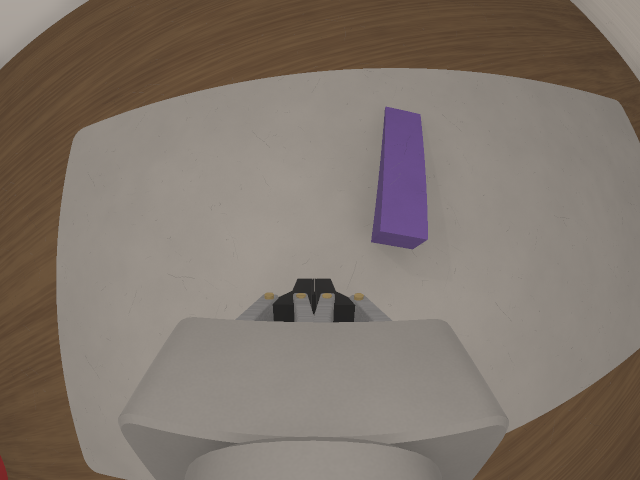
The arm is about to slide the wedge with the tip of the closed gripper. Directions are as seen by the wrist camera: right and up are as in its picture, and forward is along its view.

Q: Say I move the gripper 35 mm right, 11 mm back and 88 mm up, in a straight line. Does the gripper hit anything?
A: No
